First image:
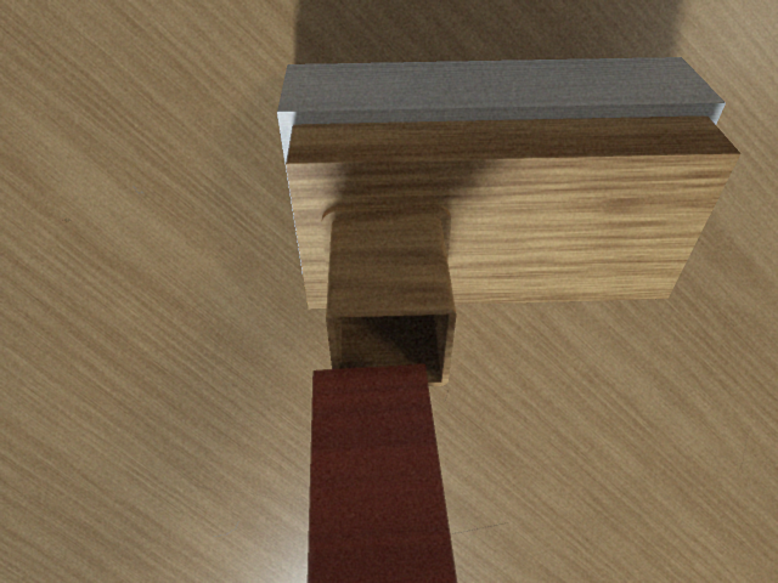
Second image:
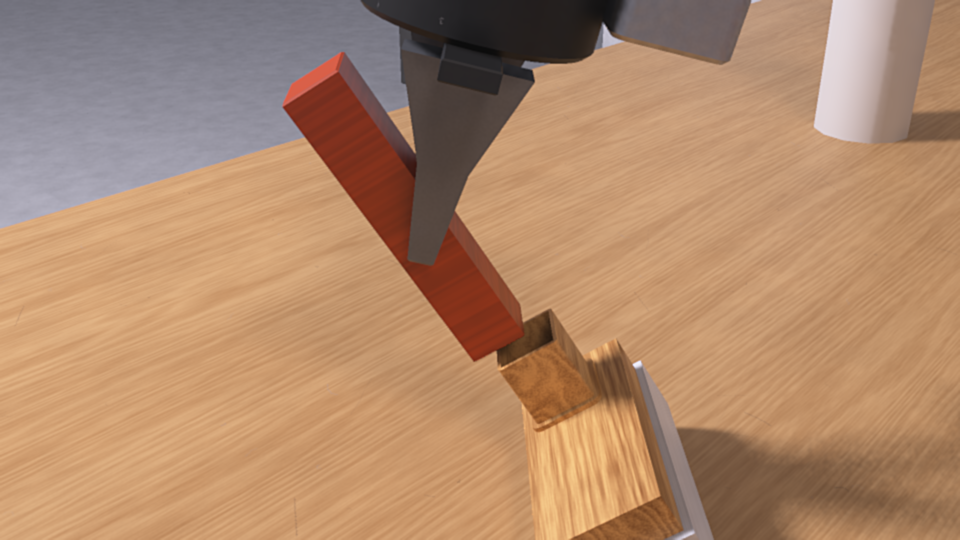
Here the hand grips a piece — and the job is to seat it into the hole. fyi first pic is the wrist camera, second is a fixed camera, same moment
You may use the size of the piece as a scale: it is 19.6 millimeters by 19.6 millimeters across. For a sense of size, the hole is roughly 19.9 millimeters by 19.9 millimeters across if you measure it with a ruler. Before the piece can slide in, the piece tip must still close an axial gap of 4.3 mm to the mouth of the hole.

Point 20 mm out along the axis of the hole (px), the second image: (494, 294)
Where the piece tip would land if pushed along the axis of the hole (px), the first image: (370, 378)
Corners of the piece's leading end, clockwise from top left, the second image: (474, 332), (519, 307), (523, 336), (476, 361)
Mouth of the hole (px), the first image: (391, 352)
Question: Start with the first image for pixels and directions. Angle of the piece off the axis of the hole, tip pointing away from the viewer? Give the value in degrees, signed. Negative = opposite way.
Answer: 0
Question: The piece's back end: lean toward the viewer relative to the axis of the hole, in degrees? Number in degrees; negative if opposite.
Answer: 0
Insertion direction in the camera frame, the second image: [0.52, 0.75, 0.40]
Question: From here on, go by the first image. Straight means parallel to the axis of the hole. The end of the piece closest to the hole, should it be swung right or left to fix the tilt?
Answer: It should be swung right.
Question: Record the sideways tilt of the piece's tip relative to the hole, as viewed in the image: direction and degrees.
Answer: Left, 2°
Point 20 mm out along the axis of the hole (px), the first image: (396, 451)
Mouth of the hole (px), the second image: (525, 338)
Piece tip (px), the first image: (370, 396)
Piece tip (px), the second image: (498, 334)
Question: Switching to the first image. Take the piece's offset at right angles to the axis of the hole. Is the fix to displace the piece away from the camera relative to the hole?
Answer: No
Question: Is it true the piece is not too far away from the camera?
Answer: No
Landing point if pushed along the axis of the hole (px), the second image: (504, 343)
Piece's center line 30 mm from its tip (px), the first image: (380, 564)
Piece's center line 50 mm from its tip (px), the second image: (417, 221)
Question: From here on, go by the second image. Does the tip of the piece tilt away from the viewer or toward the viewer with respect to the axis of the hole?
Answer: Away
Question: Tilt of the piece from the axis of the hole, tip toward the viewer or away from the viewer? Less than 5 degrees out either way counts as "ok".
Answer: ok
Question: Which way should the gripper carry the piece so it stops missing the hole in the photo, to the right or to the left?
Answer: It should carry it to the right.
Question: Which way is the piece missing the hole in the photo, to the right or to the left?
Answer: It's missing it to the left.
